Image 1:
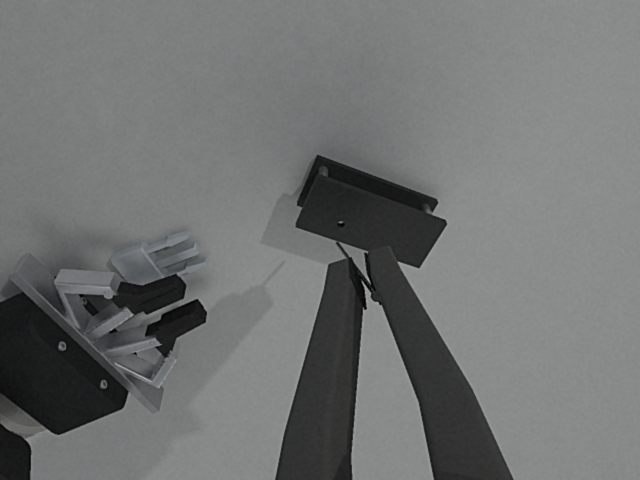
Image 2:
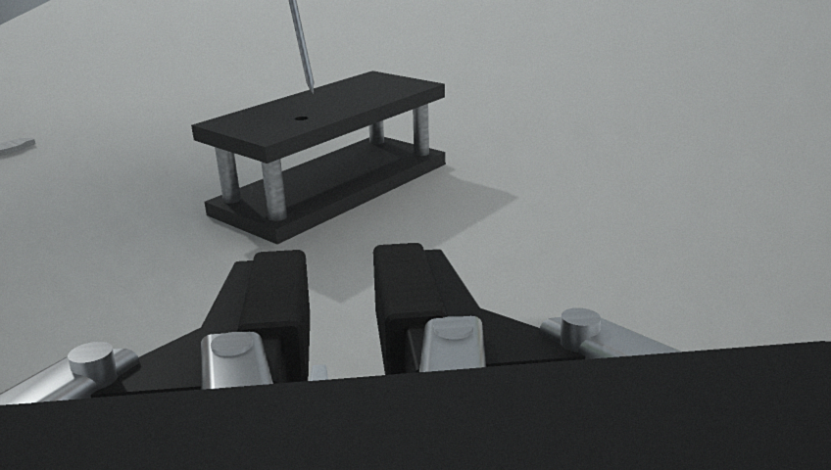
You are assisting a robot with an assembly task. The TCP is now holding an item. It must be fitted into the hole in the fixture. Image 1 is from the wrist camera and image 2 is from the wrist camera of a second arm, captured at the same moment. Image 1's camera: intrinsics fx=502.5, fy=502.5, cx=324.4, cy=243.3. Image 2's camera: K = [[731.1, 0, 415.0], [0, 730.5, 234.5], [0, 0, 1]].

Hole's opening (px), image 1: (341, 224)
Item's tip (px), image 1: (336, 241)
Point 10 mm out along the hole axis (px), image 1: (342, 235)
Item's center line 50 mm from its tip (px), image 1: (365, 281)
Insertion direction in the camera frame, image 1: [-0.02, -0.56, 0.83]
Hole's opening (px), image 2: (301, 118)
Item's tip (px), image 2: (312, 94)
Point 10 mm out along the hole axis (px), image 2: (297, 82)
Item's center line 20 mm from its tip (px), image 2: (295, 16)
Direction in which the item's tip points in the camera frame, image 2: [0.19, 0.97, 0.18]
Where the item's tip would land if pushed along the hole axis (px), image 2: (315, 122)
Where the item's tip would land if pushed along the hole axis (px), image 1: (335, 233)

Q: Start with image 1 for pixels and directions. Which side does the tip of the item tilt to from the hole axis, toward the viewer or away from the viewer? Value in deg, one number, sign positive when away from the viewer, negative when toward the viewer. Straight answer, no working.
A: 13

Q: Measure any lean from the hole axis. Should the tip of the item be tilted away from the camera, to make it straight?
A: No

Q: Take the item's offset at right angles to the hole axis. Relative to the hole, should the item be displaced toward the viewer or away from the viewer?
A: Toward the viewer

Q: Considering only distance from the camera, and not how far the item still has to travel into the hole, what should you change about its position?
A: Move it closer to the camera

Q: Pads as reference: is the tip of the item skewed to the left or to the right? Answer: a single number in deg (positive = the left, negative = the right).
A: 16

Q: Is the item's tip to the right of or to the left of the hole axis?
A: Left

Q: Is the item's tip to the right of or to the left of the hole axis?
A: Left

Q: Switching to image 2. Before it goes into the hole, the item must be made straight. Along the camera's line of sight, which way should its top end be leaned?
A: Toward the camera
